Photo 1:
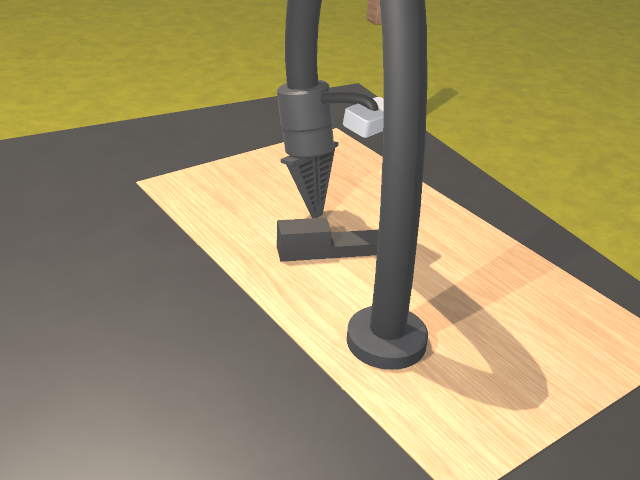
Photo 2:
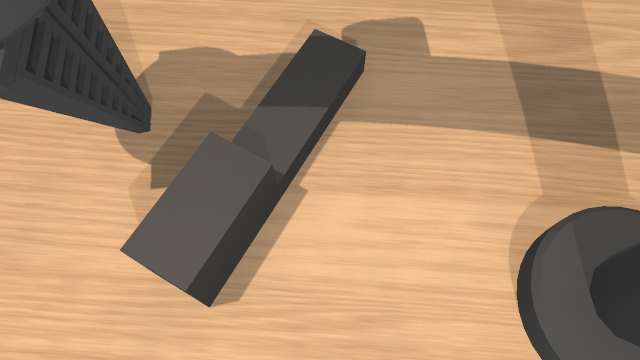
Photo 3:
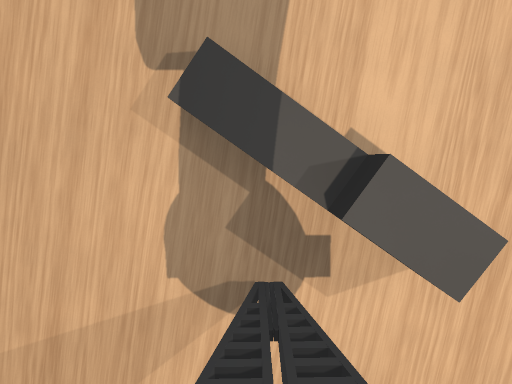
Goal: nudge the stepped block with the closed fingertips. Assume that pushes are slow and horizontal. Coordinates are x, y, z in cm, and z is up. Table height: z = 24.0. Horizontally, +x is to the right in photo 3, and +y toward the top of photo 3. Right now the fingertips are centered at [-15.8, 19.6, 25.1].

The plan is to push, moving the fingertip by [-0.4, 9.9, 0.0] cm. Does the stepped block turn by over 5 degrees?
Yes
